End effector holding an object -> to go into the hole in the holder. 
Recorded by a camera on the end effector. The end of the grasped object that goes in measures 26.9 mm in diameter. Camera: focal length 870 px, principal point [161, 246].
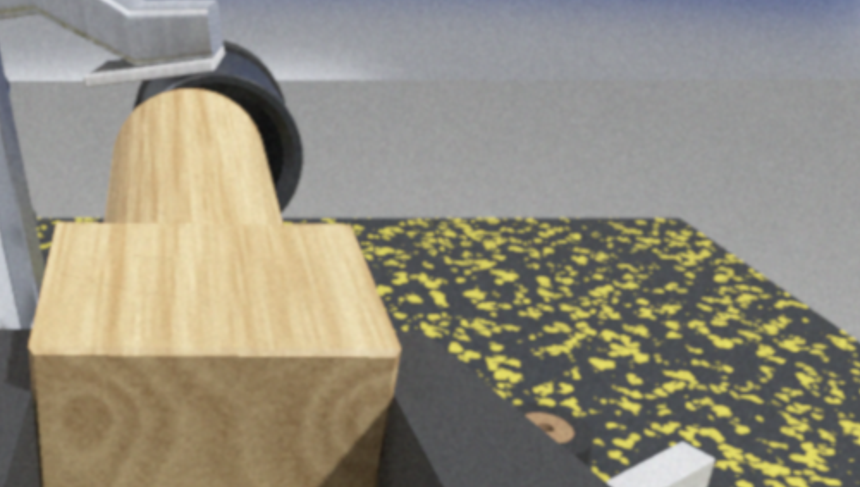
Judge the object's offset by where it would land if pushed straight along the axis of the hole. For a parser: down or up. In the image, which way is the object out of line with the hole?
up
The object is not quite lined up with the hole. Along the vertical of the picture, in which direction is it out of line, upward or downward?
Upward
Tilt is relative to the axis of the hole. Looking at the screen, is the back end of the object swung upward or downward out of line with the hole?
downward
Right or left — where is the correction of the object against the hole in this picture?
Right
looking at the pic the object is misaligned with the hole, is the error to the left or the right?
to the left
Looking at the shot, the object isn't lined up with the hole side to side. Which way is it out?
Left
